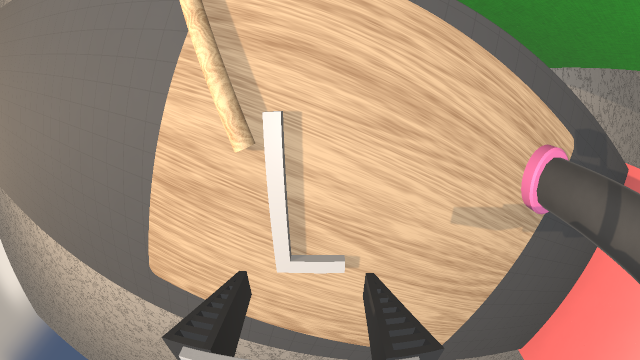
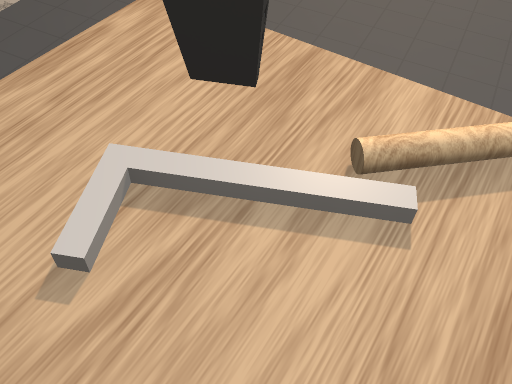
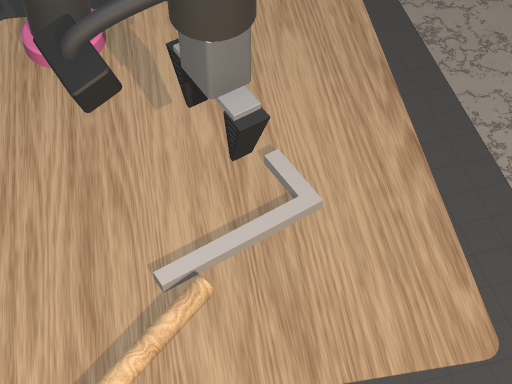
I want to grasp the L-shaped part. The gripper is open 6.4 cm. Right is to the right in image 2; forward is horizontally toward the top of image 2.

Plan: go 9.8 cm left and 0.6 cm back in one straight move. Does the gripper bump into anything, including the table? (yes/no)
no
